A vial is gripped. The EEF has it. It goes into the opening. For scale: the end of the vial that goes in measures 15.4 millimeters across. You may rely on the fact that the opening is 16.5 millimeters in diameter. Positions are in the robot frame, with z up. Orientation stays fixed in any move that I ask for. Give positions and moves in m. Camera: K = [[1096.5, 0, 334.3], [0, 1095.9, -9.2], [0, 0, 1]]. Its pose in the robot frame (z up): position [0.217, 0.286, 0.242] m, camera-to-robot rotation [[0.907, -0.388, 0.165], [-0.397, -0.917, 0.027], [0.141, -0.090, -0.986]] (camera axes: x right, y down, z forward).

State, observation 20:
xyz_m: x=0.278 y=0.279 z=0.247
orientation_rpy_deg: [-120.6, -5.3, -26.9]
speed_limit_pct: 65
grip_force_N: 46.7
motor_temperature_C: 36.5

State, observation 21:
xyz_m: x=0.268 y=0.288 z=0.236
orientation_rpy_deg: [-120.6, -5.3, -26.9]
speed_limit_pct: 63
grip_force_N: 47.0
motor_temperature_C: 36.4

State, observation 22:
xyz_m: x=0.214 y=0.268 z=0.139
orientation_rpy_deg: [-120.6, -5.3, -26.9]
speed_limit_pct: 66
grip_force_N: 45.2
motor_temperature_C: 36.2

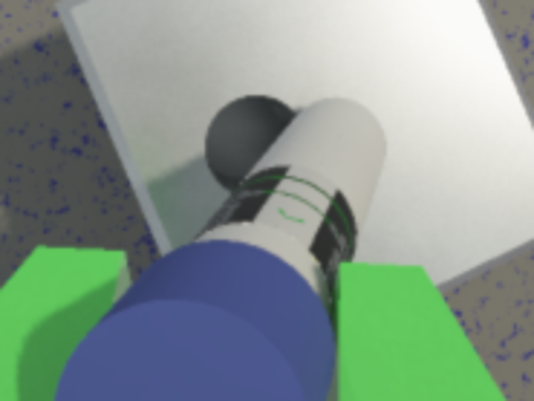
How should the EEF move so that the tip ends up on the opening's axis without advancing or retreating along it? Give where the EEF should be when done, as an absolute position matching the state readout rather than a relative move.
x=0.203 y=0.272 z=0.139
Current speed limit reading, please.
66%
